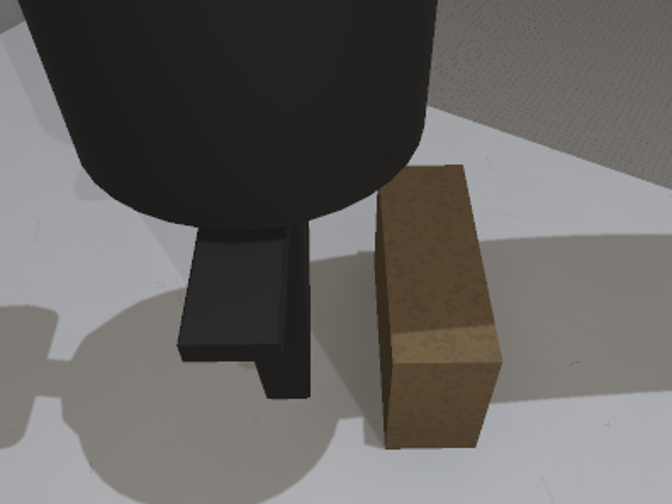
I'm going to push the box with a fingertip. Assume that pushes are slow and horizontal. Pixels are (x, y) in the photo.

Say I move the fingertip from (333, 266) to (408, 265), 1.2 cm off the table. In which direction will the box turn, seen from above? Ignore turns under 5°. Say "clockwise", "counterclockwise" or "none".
clockwise
